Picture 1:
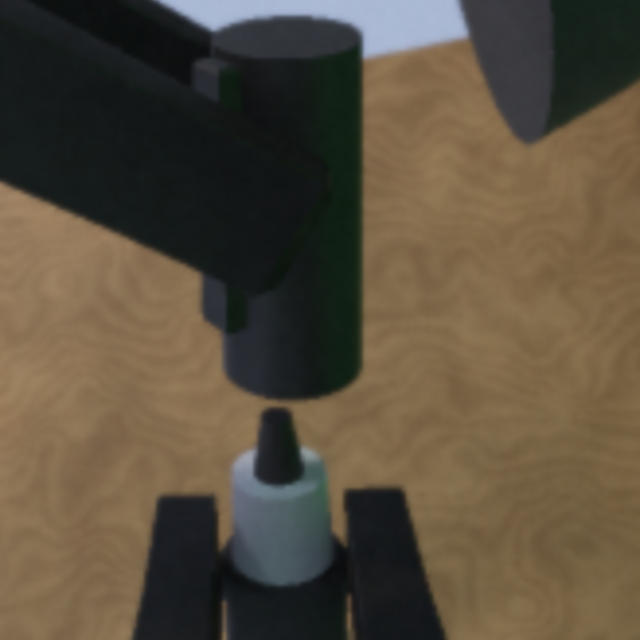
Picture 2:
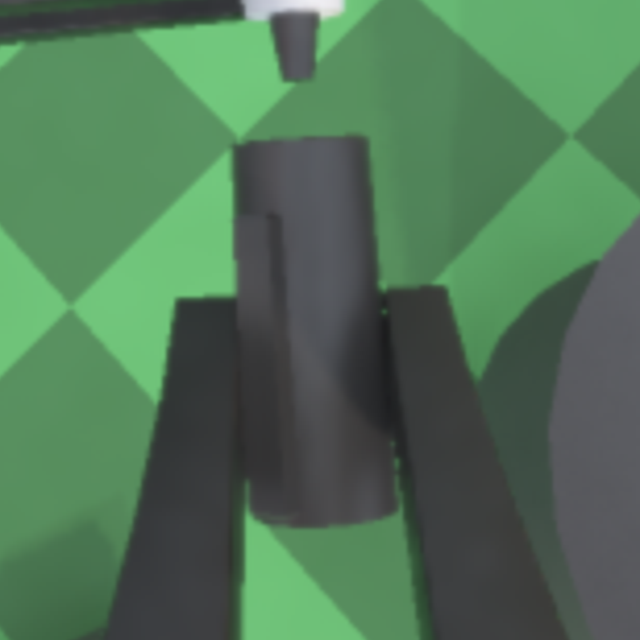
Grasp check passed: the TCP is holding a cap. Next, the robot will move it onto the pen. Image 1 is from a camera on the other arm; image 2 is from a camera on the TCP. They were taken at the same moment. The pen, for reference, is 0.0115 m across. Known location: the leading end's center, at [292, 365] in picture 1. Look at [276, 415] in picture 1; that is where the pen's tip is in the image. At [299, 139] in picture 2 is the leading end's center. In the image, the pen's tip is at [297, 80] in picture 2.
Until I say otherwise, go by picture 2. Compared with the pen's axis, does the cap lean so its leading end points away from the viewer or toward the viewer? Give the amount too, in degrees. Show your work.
If it were straight, the cap would be seen about 87° from end-on
It's seen about 88° from end-on
Its back end leans 88 - 87 = 1° away from the viewer, so its leading end points toward the viewer
So: toward, 1 deg

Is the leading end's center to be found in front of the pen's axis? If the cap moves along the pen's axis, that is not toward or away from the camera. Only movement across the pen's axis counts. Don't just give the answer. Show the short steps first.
Picture 2: leading end at [299, 139], pen at [297, 80]
Picture 1: leading end at [292, 365], pen at [276, 415]
Let g be the gap along the axis, d the offset away from picture 2's camera, and s the offset to the right in picture 2
s ≈ -0.2 mm
In picture 2 it looks 6.2 mm out along the axis: 1.0 g + 0.1 d = 6.2
In picture 1 it looks 2.0 mm across the axis (right is positive): 1.0 d = 2.0
Solving: g = 6.0 mm, d = 2.0 mm
So: no

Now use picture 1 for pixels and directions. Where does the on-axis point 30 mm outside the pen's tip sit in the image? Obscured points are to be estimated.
[263, 157]

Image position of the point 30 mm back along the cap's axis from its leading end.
[288, 99]

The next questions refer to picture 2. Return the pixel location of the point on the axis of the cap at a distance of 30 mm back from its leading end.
[319, 442]

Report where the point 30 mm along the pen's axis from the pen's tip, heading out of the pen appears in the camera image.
[315, 381]

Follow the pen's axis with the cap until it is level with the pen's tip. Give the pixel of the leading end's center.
[295, 82]

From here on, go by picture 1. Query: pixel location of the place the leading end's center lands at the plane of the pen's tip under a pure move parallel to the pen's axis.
[294, 415]
